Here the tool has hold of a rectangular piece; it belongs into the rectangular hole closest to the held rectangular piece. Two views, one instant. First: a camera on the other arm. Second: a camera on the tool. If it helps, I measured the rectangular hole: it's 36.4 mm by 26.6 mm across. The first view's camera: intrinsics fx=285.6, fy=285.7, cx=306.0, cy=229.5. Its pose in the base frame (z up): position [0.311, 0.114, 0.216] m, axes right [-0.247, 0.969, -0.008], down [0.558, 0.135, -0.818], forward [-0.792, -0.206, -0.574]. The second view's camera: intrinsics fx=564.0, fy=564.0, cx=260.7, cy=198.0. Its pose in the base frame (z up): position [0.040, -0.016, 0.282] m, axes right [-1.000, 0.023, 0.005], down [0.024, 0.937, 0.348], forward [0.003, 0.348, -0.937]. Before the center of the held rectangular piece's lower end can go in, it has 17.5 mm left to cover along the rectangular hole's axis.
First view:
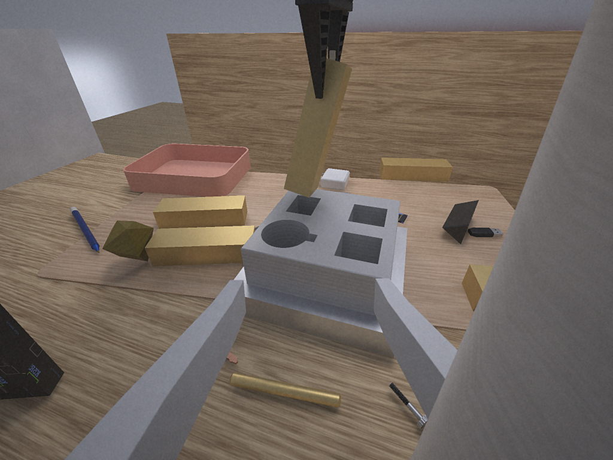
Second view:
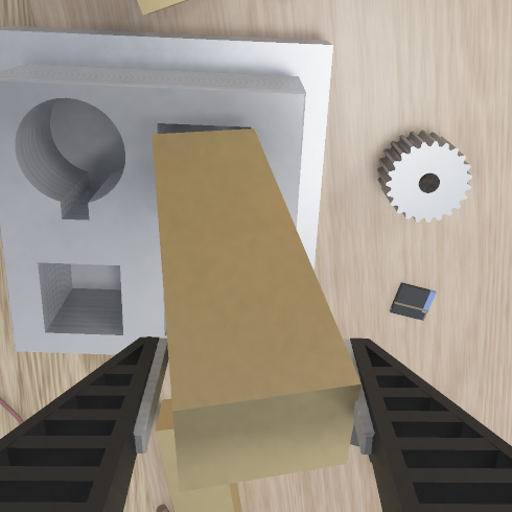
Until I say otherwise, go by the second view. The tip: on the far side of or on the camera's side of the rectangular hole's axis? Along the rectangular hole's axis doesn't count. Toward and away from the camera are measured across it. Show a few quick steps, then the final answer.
The second view: tip at [204, 163], rectangular hole at [203, 158]
The first view: tip at [301, 188], rectangular hole at [304, 204]
Let g be the gap along the axis, d the offset away from the second view's camera, and s the offset to the right in the second view
s ≈ 0.9 mm
In the second view it looks 1.9 mm out along the axis: 0.3 g + 0.96 d - 0.01 s = 1.9
In the first view it looks 16.5 mm out along the axis: 0.87 g - 0.29 d + 0.41 s = 16.5
Solving: g = 17.4 mm, d = -3.4 mm
Answer: camera's side

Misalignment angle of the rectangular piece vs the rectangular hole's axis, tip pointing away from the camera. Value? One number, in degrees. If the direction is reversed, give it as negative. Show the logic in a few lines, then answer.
Tip at [204, 163]
50 mm back along its center line: [223, 247]
If it were straight, that would be at [188, 215]
The difference has a component of 23.2 px away from the camera
At about 3.2 px/mm, that's 23.2 / 3.2 = 7.2 mm
Its back end leans asin(7.2 / 50) = 8° that way, so its tip points towards the camera
Answer: -8

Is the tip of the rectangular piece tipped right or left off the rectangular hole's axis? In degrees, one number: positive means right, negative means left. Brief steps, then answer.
Tip at [204, 163]
50 mm back along its center line: [223, 247]
If it were straight, that would be at [188, 215]
The difference has a component of 43.2 px right
At about 3.5 px/mm, that's 43.2 / 3.5 = 12.3 mm
Its back end leans asin(12.3 / 50) = 14° that way, so its tip points left
Answer: -14

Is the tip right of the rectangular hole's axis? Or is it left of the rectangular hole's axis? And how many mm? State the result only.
0.9 mm right

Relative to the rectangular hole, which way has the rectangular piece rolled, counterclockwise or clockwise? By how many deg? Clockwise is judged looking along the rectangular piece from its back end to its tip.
2° counterclockwise

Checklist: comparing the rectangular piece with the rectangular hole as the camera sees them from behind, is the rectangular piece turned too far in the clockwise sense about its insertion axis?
No

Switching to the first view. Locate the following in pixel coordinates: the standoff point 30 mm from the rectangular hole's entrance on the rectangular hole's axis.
[303, 177]

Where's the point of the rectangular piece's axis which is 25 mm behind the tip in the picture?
[307, 164]

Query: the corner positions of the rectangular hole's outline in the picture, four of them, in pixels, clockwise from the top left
[297, 194], [321, 198], [310, 215], [285, 211]

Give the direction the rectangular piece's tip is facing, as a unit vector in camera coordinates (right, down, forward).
[-0.25, 0.86, 0.45]

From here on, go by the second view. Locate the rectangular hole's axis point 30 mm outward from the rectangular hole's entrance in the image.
[196, 182]

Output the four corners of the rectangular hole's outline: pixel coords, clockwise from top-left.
[157, 123], [251, 127], [248, 191], [158, 188]

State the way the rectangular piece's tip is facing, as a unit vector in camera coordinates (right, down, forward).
[-0.19, -0.54, 0.82]

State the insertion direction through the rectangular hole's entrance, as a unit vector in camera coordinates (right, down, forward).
[-0.01, -0.35, 0.94]

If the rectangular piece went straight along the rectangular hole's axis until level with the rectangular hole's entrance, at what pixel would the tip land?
[208, 151]

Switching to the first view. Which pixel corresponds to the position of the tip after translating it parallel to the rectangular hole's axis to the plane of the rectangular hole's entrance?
[301, 203]
